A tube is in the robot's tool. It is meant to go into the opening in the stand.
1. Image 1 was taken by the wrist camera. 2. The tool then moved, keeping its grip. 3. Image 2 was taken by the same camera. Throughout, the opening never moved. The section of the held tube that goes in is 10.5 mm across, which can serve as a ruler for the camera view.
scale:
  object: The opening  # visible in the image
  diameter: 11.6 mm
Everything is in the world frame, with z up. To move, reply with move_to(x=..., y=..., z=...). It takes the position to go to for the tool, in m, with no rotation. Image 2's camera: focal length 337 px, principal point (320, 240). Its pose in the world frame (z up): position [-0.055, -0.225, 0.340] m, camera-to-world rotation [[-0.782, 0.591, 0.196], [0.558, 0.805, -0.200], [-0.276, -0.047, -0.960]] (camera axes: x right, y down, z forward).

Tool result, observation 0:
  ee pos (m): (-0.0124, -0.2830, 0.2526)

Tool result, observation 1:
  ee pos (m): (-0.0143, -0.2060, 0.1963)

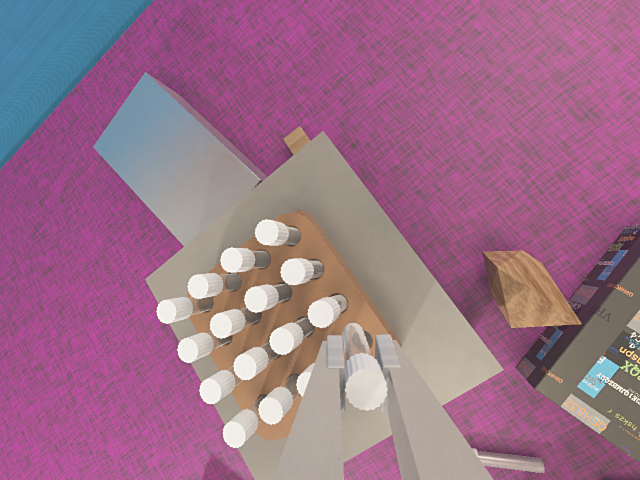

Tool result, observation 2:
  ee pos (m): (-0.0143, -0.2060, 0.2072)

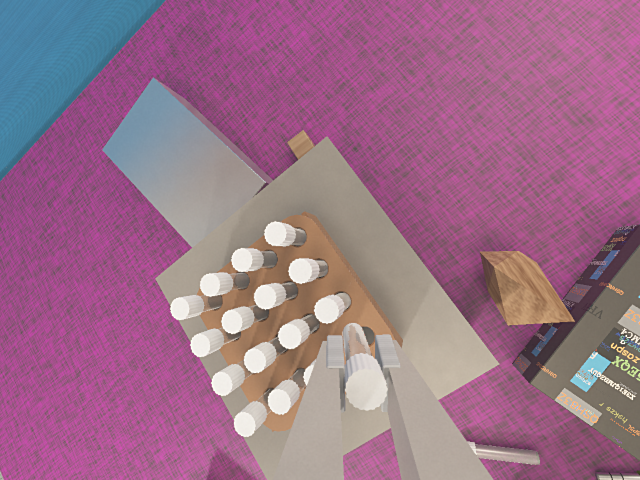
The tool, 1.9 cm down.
move_to(x=-0.0143, y=-0.2060, z=0.1882)
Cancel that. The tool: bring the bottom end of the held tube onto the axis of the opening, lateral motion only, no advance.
move_to(x=-0.0091, y=-0.1978, z=0.2072)
